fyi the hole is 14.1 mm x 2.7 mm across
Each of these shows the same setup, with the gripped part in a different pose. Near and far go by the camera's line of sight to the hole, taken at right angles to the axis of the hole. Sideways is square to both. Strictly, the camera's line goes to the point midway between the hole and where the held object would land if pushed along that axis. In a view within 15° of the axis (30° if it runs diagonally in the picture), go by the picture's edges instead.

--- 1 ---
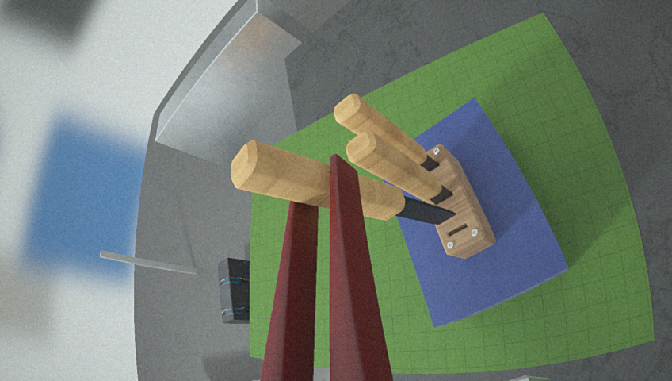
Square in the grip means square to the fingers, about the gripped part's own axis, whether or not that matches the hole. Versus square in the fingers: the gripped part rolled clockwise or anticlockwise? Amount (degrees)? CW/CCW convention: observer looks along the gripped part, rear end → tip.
0.0°
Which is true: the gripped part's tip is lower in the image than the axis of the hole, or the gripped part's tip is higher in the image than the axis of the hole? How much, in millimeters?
3 mm higher
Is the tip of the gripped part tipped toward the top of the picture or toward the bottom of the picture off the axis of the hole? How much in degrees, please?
5.7° up
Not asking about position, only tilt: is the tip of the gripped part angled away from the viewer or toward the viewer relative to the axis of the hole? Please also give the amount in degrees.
5.1° toward
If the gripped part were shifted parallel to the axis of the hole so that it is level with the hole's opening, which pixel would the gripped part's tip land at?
(459, 225)

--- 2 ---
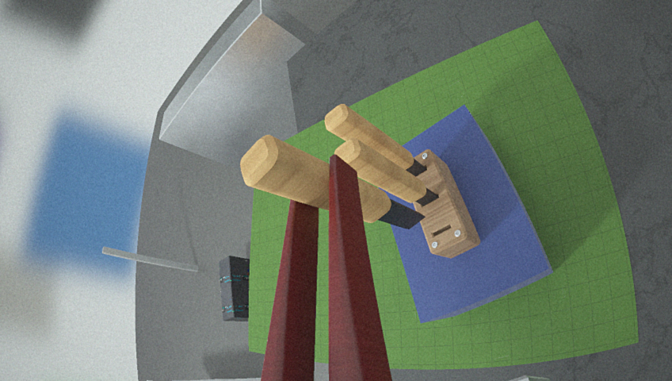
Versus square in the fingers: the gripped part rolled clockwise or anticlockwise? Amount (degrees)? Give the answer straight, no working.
10.3° anticlockwise
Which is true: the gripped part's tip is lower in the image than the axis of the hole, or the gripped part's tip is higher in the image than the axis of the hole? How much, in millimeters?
2 mm lower
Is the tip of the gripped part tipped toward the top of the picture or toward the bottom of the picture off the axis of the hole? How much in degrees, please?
0.4° up
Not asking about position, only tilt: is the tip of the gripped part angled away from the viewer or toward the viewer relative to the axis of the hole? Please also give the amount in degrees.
6.3° away
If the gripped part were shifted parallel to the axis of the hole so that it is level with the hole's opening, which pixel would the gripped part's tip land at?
(435, 230)
